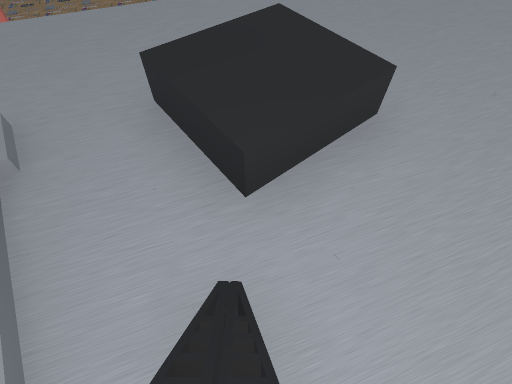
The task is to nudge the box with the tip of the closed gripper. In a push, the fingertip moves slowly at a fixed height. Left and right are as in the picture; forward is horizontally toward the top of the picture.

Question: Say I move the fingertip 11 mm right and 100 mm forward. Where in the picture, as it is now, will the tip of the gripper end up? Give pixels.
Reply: [254, 135]

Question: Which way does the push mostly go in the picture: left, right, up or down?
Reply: up

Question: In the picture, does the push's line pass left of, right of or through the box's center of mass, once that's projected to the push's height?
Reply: Through it

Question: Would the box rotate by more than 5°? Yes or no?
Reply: No

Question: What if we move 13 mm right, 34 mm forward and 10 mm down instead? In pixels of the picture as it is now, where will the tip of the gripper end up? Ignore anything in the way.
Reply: [259, 236]
